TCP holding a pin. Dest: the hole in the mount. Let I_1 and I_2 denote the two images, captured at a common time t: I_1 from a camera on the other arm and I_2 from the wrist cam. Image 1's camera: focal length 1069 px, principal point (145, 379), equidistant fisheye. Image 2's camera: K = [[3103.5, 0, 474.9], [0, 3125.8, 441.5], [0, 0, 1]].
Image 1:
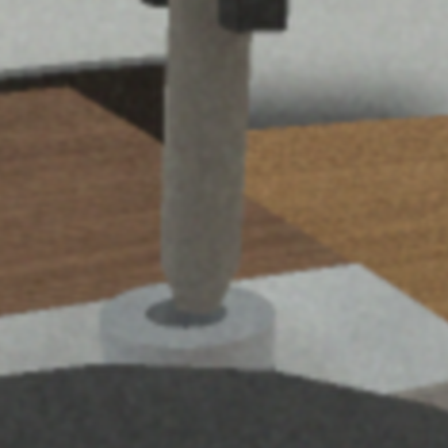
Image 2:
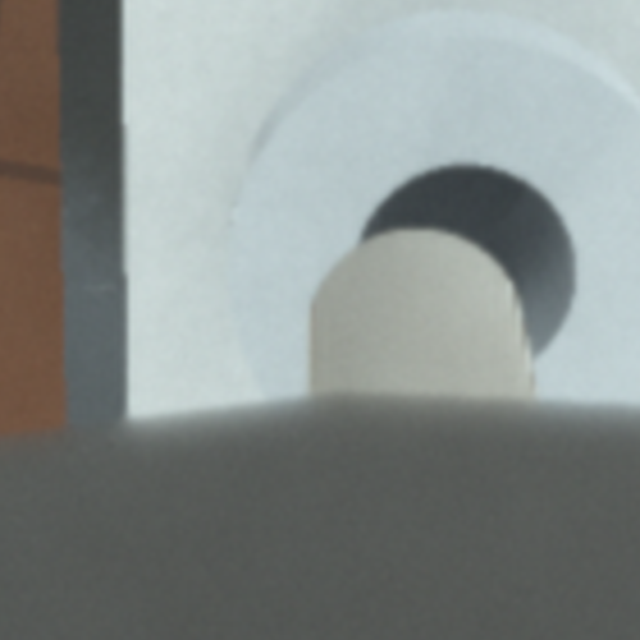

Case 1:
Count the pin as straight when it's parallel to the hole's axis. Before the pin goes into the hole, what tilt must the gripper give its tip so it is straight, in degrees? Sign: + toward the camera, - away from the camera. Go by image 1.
-2°

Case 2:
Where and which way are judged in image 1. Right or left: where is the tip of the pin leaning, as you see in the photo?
left

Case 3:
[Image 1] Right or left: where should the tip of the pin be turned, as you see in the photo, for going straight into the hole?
right

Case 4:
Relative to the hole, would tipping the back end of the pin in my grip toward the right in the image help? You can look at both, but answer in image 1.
No

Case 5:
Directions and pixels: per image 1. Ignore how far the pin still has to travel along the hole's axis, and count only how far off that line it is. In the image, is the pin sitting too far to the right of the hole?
Yes

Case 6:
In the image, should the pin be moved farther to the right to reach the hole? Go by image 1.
No

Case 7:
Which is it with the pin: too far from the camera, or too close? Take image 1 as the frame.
Too close to the camera, 2.6 mm.

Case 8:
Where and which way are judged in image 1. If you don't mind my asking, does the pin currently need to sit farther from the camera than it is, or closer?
farther

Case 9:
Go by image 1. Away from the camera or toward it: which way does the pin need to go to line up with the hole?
away
